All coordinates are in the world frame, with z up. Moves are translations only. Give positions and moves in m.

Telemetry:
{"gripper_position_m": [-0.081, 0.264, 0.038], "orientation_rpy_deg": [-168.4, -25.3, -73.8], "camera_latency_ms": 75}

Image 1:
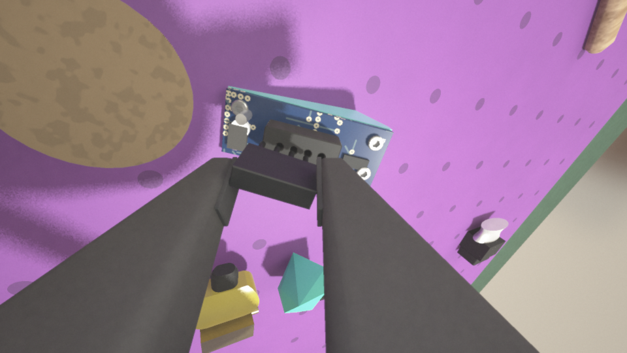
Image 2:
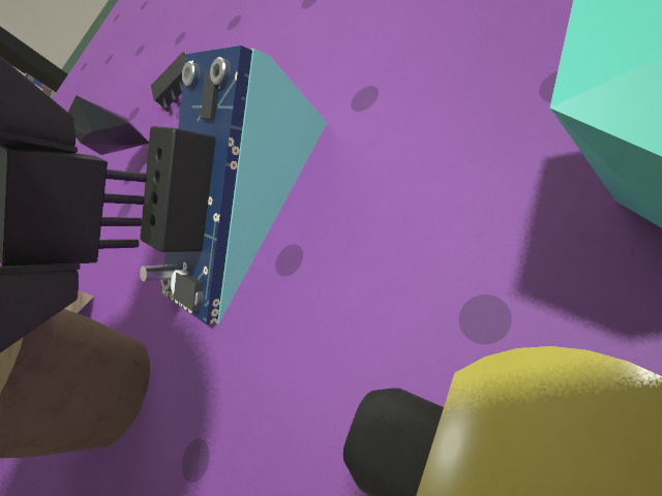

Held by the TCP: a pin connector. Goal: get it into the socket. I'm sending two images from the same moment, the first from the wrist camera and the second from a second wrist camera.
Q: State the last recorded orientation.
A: [-168.4, -25.3, -73.8]

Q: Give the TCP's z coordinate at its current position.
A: 0.038 m

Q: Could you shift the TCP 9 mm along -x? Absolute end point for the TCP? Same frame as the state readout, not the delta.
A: [-0.090, 0.264, 0.038]
